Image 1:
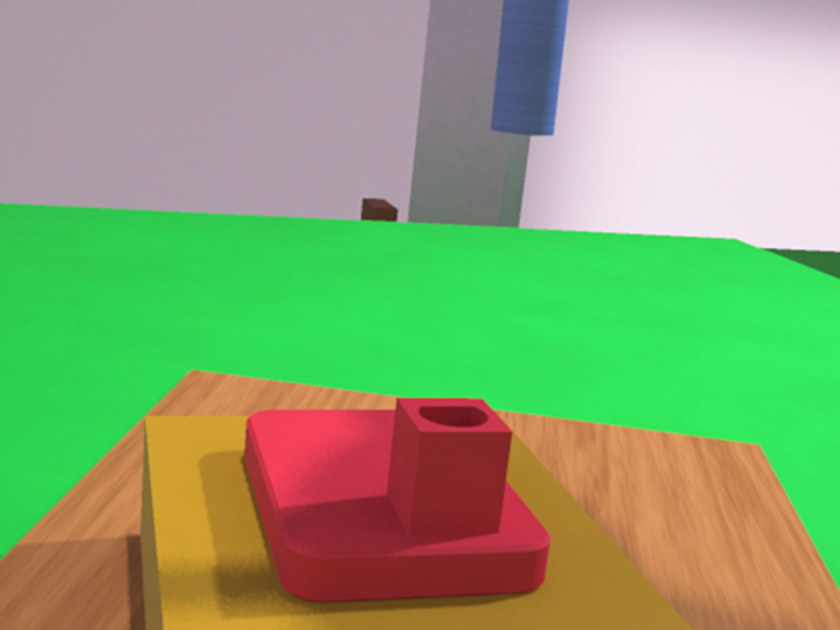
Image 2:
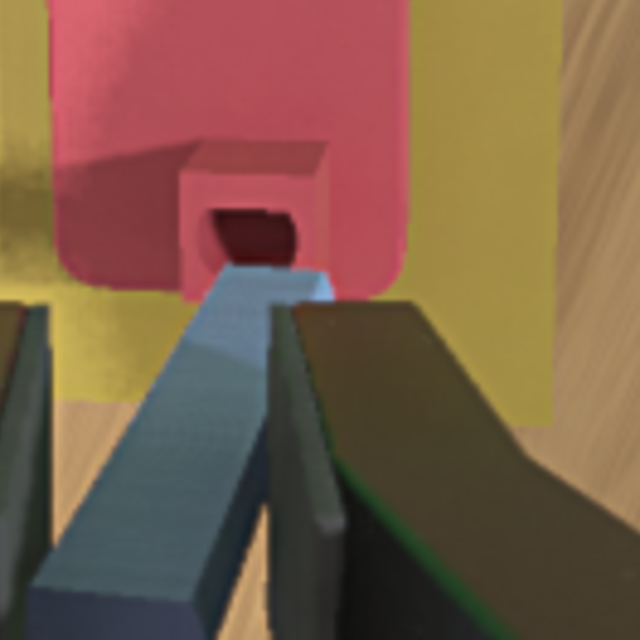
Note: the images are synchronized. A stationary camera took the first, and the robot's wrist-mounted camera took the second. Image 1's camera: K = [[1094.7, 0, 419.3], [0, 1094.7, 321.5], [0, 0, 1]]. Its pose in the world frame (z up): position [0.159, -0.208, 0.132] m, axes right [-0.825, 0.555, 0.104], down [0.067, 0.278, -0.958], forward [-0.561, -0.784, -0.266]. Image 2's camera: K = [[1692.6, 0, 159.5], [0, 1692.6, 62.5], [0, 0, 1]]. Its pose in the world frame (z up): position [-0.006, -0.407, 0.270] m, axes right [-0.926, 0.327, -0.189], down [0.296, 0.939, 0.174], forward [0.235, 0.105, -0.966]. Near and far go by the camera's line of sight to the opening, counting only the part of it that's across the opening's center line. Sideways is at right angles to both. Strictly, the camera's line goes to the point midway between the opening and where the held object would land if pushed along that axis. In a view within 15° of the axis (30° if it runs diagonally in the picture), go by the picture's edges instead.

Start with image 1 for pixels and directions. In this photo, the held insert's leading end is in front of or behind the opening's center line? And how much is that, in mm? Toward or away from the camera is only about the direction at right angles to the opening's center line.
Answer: 11.9 mm behind
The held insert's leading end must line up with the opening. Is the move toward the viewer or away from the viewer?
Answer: toward
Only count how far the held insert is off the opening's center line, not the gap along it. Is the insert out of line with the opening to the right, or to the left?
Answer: right
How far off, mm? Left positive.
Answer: -6.2 mm
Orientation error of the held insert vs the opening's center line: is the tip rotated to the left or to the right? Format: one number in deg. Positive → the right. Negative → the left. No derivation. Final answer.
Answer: 1.2
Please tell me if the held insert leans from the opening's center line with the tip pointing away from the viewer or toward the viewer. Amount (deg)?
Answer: 0.3 deg toward
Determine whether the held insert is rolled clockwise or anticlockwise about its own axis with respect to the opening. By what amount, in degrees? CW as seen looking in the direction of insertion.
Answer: 0.8 deg clockwise
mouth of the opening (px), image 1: [453, 414]
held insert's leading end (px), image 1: [522, 132]
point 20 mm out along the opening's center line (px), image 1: [465, 310]
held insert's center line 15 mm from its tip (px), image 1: [531, 47]
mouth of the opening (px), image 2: [246, 240]
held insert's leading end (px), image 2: [273, 301]
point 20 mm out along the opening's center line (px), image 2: [222, 287]
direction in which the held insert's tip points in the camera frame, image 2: [0.21, -0.16, 0.96]
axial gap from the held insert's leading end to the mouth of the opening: 51.6 mm
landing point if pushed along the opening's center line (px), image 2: [324, 174]
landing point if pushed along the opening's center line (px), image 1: [488, 397]
